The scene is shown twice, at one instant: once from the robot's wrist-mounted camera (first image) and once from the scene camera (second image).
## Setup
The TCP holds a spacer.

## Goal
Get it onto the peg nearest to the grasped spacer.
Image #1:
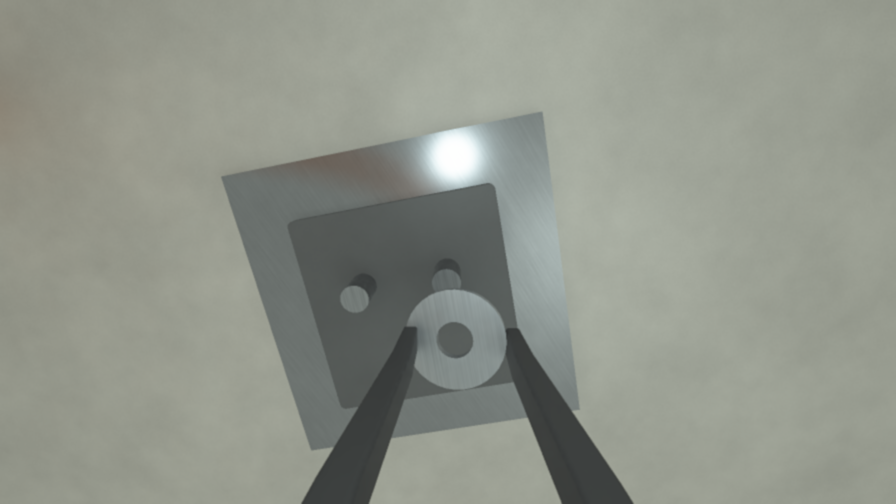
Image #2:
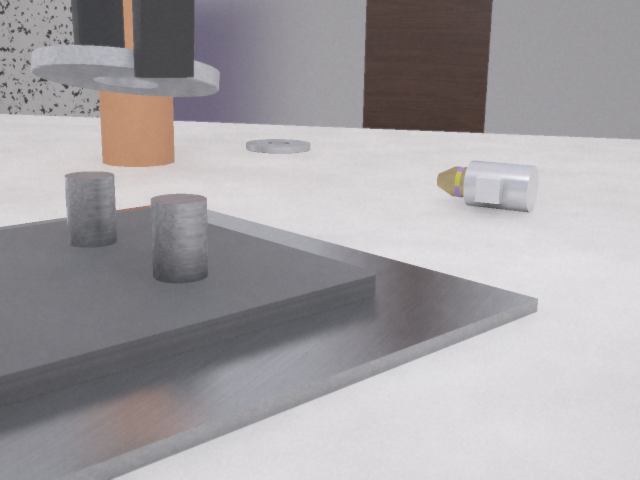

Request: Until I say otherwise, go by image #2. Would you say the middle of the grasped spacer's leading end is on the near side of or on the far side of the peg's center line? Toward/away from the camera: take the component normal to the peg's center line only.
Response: Near side
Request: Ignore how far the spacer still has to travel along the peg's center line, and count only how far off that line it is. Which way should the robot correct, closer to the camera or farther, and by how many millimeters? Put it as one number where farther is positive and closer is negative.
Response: +10.6 mm
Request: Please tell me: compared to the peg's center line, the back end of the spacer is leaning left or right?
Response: Right
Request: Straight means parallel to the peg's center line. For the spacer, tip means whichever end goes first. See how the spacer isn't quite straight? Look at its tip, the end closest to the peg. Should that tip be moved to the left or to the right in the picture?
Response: Right
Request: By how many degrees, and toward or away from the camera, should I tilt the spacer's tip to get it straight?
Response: 11 degrees, away from the camera.
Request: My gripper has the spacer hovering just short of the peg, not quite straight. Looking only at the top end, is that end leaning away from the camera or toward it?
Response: Away from the camera.
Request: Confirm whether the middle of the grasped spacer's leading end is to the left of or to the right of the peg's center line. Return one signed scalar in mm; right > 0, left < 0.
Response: -12.8
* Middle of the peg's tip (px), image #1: (446, 283)
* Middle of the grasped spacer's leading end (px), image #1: (456, 337)
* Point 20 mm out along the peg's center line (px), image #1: (445, 296)
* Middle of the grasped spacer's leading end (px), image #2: (127, 82)
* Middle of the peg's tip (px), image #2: (178, 198)
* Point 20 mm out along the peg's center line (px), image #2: (177, 128)
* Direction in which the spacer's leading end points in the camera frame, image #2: [-0.07, 1.00, 0.04]
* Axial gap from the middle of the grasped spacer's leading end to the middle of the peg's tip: 33.1 mm
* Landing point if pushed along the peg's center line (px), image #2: (132, 207)
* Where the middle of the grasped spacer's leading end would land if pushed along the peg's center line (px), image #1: (455, 309)
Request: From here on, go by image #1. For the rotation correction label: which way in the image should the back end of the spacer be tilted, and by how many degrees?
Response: Right, 8°
